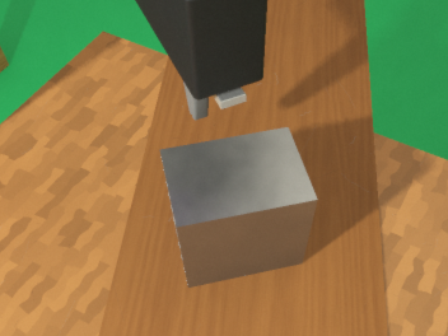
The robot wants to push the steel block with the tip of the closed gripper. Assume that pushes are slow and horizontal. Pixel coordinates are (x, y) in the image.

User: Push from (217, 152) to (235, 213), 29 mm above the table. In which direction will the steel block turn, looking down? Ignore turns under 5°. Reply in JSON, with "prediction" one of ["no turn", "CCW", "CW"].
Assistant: {"prediction": "no turn"}
